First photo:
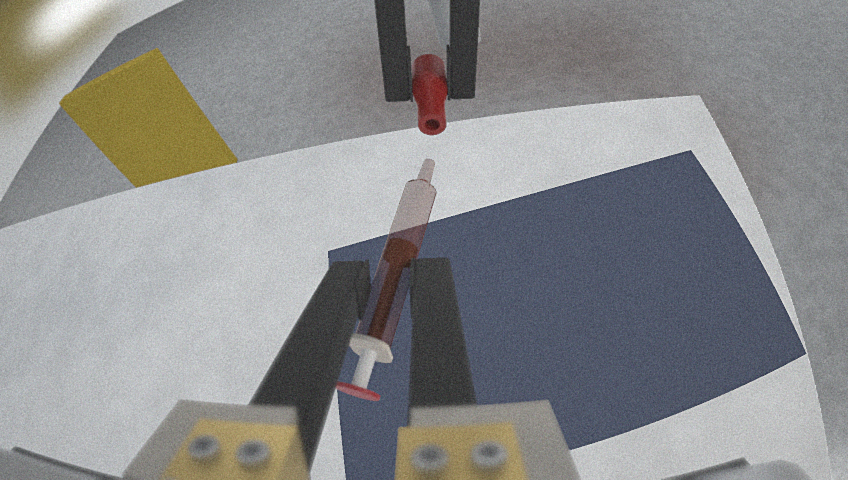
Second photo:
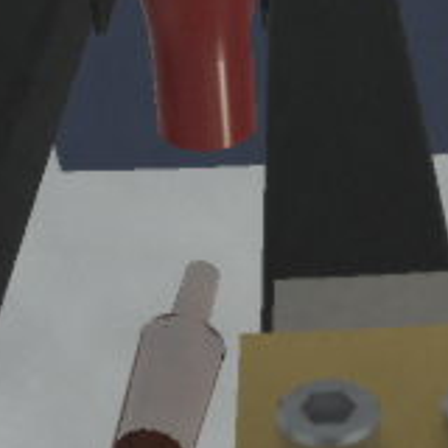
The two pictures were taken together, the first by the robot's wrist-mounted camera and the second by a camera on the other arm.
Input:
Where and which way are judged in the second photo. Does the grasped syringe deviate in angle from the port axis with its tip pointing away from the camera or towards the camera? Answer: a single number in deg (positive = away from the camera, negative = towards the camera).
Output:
-6
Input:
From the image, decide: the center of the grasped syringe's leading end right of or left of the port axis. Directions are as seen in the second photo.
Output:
left
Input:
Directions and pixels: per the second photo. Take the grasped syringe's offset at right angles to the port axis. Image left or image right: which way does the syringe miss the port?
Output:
Image left
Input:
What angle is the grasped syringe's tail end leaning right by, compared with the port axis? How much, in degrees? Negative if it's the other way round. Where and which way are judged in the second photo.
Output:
-16
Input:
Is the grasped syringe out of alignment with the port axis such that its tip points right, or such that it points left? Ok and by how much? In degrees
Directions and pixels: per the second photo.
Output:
right, 16 degrees
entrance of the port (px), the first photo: (432, 124)
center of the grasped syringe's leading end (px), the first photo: (429, 162)
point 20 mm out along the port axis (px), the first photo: (434, 156)
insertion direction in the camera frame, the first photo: [-0.02, -0.82, 0.57]
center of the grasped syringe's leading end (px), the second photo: (203, 271)
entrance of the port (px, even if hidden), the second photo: (207, 126)
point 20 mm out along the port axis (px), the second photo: (217, 251)
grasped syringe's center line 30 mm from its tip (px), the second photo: (163, 412)
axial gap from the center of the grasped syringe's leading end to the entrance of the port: 23.3 mm
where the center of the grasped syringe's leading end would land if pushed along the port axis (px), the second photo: (191, 127)
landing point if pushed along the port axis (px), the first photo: (427, 124)
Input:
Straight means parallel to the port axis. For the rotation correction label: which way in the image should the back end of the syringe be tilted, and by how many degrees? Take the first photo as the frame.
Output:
Right, 16°
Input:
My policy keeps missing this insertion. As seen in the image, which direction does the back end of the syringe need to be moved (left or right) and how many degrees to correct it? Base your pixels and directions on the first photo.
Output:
Right, 16 degrees
